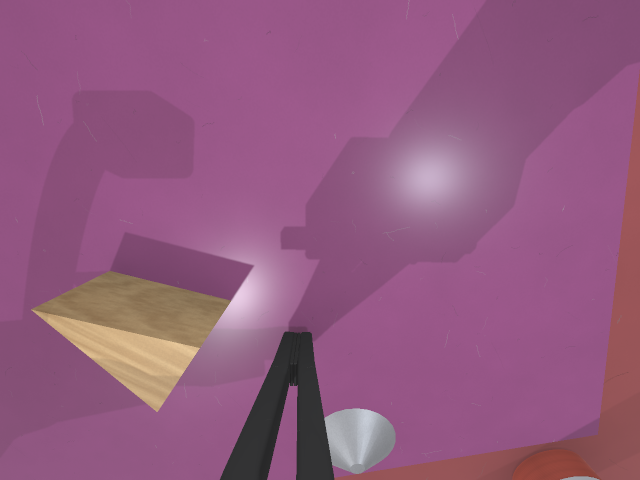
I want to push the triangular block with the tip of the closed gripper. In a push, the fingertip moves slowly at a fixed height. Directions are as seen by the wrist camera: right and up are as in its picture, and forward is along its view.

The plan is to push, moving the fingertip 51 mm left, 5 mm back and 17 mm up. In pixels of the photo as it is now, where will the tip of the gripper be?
[201, 314]

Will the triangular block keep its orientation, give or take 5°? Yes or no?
No

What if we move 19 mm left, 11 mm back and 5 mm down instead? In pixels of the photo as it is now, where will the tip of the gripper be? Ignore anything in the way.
[258, 361]

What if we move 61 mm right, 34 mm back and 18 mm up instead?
[439, 333]
